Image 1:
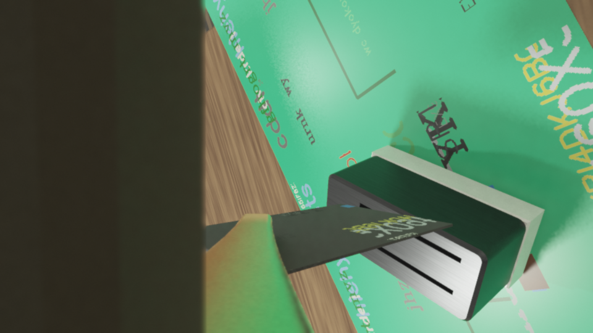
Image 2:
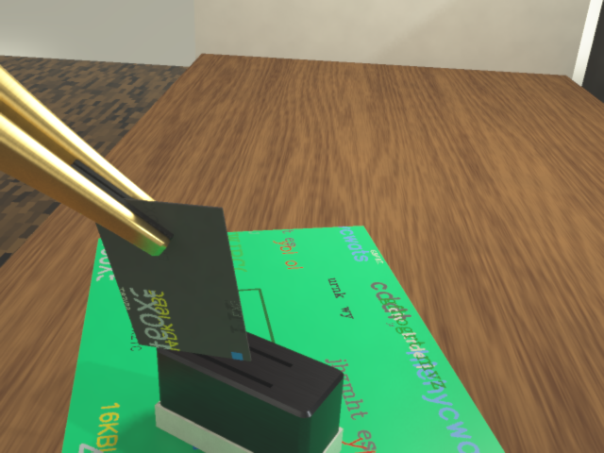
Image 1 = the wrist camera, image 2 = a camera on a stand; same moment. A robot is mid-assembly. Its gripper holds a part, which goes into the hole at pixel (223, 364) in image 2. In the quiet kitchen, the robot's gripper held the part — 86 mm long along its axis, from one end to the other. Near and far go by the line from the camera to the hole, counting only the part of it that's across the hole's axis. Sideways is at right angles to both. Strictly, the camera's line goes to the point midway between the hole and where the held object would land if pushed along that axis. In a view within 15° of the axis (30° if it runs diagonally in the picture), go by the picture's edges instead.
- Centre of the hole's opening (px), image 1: [405, 230]
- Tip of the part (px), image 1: [390, 213]
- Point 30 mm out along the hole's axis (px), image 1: [362, 257]
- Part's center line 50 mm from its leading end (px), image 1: [304, 232]
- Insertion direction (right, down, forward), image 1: [0.75, -0.29, 0.60]
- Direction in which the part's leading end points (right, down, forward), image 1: [0.73, -0.05, 0.69]
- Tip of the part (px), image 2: [194, 352]
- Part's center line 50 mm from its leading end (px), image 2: [172, 272]
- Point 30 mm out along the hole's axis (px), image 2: [222, 313]
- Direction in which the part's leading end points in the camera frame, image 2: [0.07, 0.77, 0.64]
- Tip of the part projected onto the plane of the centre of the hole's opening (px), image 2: [195, 383]
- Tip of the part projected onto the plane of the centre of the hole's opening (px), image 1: [416, 199]
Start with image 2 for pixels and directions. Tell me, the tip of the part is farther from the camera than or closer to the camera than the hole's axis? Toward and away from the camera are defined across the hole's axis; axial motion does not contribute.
Closer
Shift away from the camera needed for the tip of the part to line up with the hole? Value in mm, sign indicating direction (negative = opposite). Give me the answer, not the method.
13
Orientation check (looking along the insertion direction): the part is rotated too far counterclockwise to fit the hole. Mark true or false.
True
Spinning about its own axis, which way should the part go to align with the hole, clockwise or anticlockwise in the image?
It should go clockwise.
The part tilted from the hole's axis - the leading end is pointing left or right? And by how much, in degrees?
Right, 8 deg
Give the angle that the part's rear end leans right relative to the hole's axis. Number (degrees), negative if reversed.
-8
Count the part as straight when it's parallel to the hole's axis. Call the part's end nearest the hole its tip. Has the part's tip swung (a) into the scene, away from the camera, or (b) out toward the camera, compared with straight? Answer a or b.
a
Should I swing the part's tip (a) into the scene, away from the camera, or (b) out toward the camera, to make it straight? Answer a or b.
b
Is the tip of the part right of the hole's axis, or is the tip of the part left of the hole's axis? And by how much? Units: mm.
Left, 13 mm
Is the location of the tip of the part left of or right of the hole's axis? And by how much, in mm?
Left, 13 mm
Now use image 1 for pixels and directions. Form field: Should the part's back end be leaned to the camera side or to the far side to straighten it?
The back end should be leaned 11° to the far side.
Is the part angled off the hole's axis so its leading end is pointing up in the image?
No
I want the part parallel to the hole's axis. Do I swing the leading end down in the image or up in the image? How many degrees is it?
Up, 10 deg
